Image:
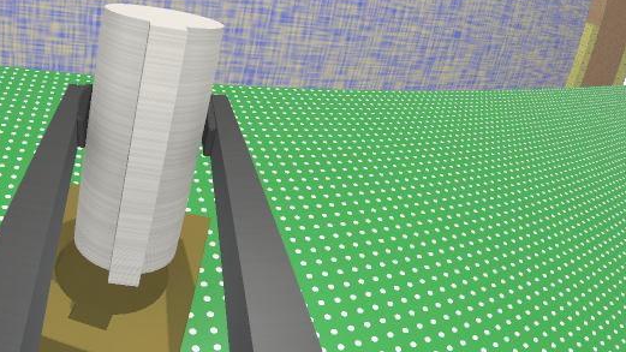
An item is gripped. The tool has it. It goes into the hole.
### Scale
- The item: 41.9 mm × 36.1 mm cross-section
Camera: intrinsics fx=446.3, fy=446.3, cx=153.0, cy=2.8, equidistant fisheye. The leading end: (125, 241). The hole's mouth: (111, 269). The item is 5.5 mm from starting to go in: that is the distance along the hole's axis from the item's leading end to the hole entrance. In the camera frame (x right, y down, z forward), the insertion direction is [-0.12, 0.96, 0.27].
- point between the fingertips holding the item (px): (147, 102)
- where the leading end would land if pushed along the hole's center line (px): (124, 251)
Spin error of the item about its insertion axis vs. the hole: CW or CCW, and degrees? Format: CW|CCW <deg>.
CCW 14
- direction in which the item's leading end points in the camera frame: [-0.16, 0.98, 0.10]
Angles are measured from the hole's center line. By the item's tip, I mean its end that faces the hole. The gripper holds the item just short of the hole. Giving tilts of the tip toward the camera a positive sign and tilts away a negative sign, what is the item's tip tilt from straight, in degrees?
+10°
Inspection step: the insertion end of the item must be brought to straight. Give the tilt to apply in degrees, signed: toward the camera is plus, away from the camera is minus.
-10°
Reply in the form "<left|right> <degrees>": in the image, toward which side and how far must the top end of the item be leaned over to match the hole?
left 2
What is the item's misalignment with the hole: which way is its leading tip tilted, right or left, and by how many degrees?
Left, 2 degrees
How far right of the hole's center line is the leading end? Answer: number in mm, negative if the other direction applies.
3
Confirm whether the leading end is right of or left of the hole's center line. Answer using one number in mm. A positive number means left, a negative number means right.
-3
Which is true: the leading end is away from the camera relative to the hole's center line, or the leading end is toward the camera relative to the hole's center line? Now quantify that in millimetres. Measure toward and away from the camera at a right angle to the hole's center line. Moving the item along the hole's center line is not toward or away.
away, 10 mm
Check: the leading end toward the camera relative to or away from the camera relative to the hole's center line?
away
